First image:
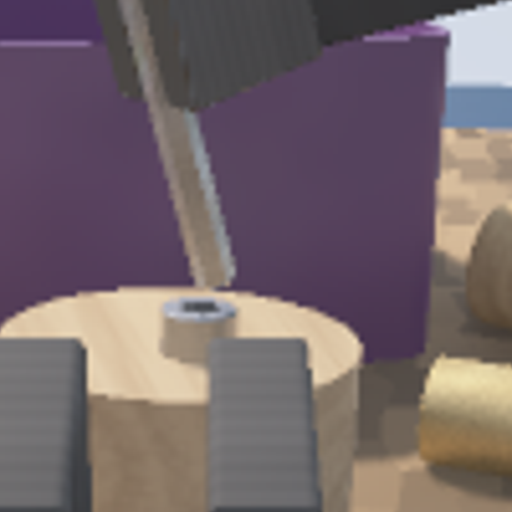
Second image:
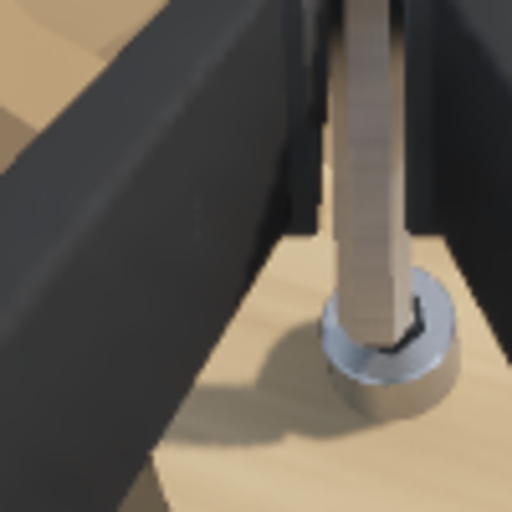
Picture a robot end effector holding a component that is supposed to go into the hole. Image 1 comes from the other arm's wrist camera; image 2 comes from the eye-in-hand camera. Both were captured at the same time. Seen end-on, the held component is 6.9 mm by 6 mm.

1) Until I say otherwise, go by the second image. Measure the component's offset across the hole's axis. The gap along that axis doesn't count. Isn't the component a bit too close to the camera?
Yes
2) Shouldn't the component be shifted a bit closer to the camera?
No
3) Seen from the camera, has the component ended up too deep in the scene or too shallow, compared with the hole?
Too shallow
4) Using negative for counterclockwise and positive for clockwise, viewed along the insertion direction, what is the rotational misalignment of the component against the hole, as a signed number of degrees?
-21°
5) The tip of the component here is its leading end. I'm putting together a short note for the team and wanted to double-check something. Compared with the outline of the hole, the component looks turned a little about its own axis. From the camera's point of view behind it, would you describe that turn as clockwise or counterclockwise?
Counterclockwise
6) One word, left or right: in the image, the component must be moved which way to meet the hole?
right
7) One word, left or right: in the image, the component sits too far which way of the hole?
left
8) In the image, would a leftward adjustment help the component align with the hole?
No
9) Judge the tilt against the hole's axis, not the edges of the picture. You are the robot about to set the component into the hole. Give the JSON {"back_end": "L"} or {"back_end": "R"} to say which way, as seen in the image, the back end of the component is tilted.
{"back_end": "R"}
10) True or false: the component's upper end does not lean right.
false
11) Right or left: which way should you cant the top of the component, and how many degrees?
Left, 7 degrees
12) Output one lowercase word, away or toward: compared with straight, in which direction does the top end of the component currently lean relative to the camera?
away
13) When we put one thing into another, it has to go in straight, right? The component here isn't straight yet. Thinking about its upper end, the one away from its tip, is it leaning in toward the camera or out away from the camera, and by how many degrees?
Out away from the camera, 15 degrees.
